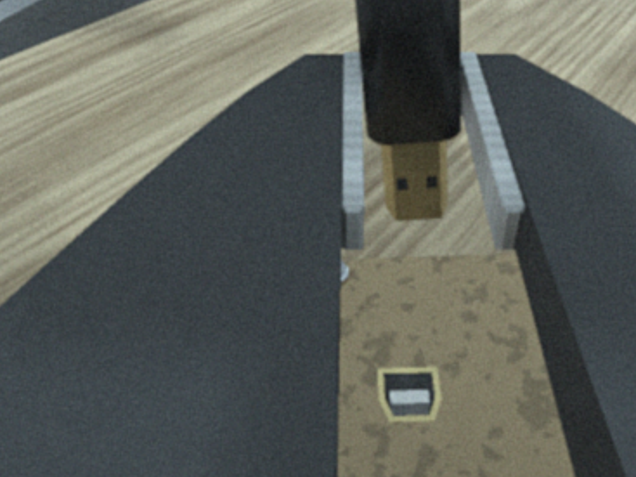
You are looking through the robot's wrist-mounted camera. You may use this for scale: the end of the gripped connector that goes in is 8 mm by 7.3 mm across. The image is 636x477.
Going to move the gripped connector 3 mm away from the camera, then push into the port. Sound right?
No. Swing the gripped connector's top 4 degrees right and 4 degrees towards the camera, pivoting on its leading end. Then make that move, and slide it straight in.
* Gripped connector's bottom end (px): [416, 203]
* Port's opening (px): [409, 393]
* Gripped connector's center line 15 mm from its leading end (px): [411, 99]
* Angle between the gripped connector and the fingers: 96 degrees
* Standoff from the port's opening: 43 mm
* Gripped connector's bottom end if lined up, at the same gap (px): [414, 189]
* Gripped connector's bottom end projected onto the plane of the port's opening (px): [411, 409]
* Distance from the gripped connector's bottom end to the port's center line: 3 mm
